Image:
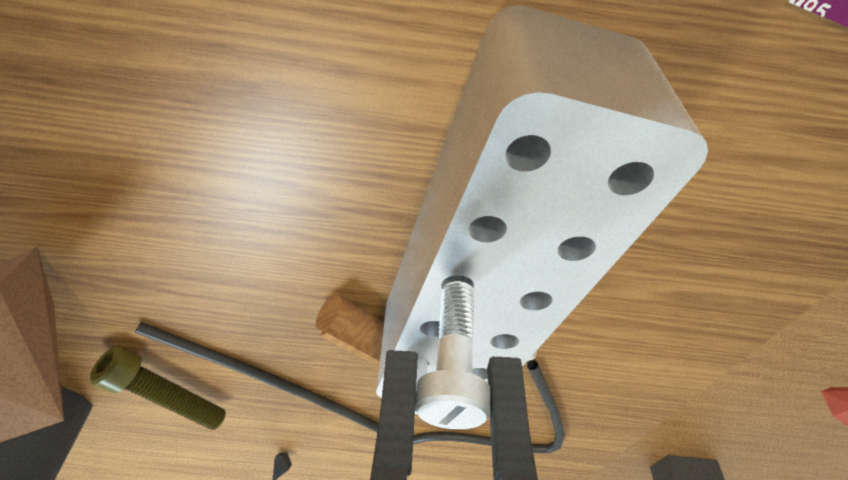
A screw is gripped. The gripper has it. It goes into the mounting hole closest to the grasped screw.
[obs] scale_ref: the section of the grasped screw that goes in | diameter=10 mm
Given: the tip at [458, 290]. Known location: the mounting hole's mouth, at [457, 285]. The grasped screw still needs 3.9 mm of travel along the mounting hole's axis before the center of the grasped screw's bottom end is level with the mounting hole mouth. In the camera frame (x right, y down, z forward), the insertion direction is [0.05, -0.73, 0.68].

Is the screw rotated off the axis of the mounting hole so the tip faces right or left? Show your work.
Tip at [458, 290]
30 mm back along its center line: [453, 382]
If it were straight, that would be at [459, 382]
The difference has a component of 6.1 px left
At about 3.82 px/mm, that's 6.1 / 3.82 = 1.6 mm
Its tail end leans asin(1.6 / 30) = 3° that way, so its tip points right
=> Right
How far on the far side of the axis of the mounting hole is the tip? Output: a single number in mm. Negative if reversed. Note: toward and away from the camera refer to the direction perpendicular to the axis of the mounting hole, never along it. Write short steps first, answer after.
Tip at [458, 290], mounting hole at [457, 285]
Gap along the axis ≈ 3.9 mm
Pushed straight in, it lands at [458, 280]
Its miss has a component of 5.3 px closer to the camera
Scale that way ≈ 1.95 px/mm
Offset = 5.3 / 1.95 = 2.7 mm
=> -2.7
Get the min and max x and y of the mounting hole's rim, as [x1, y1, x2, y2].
[440, 275, 474, 295]
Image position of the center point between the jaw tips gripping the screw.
[452, 359]
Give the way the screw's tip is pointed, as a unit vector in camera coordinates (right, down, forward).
[0.11, -0.73, 0.68]
